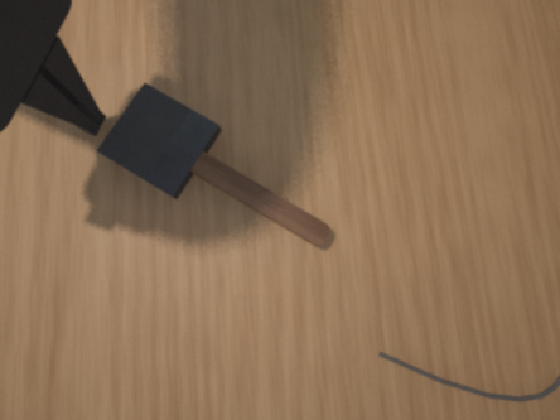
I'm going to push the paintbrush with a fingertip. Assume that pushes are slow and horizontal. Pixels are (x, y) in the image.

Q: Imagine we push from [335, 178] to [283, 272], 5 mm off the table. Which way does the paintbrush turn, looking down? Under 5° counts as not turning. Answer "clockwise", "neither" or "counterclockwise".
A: clockwise
